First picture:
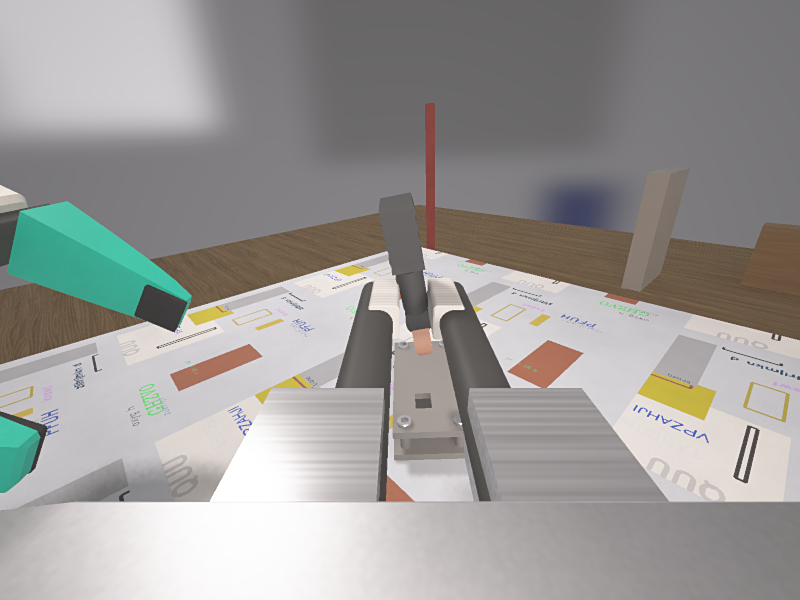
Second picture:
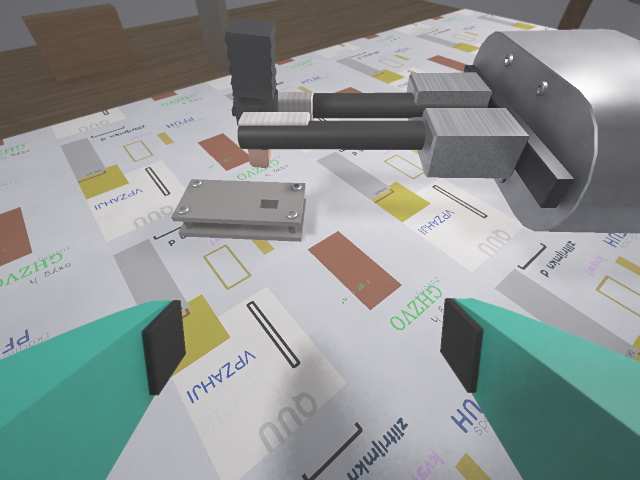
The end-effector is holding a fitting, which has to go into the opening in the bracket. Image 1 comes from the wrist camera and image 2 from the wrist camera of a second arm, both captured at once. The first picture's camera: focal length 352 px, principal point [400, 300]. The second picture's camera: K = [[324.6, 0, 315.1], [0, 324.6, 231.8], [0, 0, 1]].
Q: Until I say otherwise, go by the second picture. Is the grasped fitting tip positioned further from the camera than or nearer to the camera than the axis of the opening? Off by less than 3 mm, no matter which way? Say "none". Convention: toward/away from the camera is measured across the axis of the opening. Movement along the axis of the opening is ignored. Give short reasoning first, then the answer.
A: The second picture: bottom at [260, 164], opening at [269, 204]
The first picture: bottom at [424, 349], opening at [423, 400]
Let g be the gap along the axis, d the offset away from the second picture's camera, and s the offset to the right in the second picture
s ≈ -1.3 mm
In the second picture it looks 22.2 mm out along the axis: 0.75 g + 0.66 d = 22.2
In the first picture it looks 1.1 mm across the axis (right is positive): 0.95 d + 0.31 s = 1.1
Solving: g = 28.2 mm, d = 1.6 mm
=> none
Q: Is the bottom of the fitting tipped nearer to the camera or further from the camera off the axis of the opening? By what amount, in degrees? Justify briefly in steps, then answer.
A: Bottom at [260, 164]
50 mm back along its center line: [254, 77]
If it were straight, that would be at [245, 68]
The difference has a component of 7.5 px nearer to the camera
At about 0.9 px/mm, that's 7.5 / 0.9 = 8.3 mm
Its rear end leans asin(8.3 / 50) = 10° that way, so its bottom points further from the camera
=> 10 degrees further
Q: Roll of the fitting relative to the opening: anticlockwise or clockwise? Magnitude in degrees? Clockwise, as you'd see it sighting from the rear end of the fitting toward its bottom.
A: 1 degree anticlockwise
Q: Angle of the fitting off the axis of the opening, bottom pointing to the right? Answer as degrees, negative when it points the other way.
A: -3
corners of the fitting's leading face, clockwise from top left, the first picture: [418, 345], [429, 343], [431, 353], [419, 355]
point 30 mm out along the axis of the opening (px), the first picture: [422, 348]
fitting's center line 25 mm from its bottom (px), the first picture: [415, 304]
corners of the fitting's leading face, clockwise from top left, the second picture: [254, 160], [268, 161], [266, 168], [253, 166]
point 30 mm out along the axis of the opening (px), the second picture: [262, 162]
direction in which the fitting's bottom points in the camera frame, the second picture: [-0.08, 0.56, 0.82]
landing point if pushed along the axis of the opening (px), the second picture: [266, 202]
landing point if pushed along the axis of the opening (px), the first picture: [425, 398]
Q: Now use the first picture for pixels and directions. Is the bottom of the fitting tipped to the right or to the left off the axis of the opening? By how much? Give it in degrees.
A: 8 degrees right
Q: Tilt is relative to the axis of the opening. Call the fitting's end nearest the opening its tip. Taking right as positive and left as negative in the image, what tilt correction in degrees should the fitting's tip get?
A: -8°
